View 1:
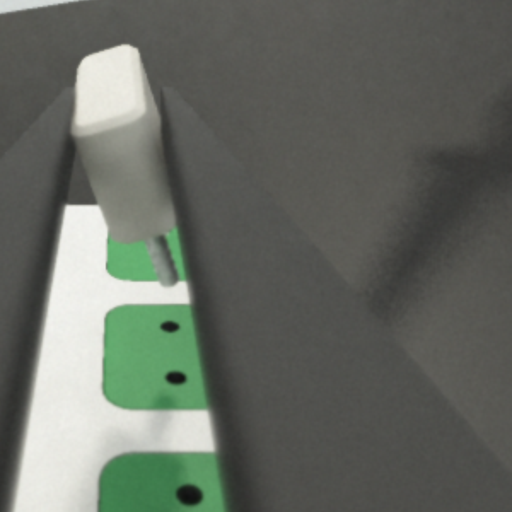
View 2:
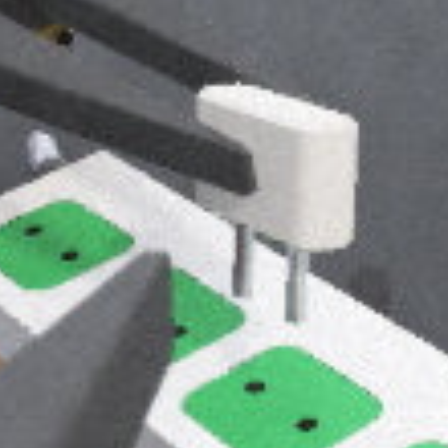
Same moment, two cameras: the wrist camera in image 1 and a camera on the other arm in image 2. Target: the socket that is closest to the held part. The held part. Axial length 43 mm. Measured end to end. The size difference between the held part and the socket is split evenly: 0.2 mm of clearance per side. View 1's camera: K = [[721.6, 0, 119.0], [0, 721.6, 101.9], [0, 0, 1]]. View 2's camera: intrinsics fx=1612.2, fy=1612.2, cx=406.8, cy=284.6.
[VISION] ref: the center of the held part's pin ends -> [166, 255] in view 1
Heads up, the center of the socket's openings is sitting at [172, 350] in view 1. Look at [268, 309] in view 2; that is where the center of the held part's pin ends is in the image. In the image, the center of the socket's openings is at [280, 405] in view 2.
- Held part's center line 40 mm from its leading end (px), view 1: [109, 92]
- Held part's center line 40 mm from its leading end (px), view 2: [274, 116]
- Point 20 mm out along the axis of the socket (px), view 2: [264, 328]
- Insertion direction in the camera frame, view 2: [0.12, 0.83, 0.55]
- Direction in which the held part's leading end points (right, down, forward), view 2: [-0.05, 0.95, 0.30]
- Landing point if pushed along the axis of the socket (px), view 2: [287, 401]
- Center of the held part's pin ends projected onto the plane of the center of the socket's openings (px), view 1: [164, 350]

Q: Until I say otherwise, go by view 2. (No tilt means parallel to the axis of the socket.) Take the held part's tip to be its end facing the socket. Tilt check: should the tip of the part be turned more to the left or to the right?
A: right

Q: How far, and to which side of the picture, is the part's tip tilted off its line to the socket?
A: 12° to the left

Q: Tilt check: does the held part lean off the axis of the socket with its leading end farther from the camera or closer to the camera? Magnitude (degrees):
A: Closer, 14°

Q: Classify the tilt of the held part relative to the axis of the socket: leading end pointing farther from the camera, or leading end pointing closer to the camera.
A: Closer

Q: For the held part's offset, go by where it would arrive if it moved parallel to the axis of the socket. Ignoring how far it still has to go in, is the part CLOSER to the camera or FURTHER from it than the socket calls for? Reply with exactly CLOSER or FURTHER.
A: FURTHER

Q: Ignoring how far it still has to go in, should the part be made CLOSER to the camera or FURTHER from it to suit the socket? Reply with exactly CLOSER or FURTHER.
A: CLOSER

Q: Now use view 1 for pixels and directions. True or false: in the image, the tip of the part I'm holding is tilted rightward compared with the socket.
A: True
